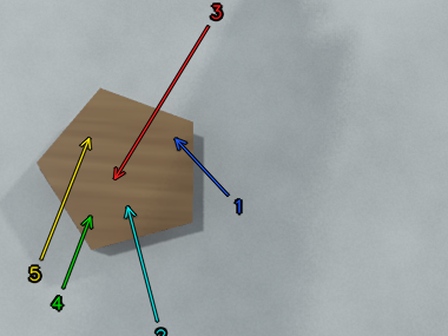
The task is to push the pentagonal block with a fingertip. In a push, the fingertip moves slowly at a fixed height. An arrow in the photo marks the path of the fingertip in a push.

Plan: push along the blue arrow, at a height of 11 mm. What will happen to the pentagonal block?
It slides, and turns counterclockwise by about 25° (seen from above).
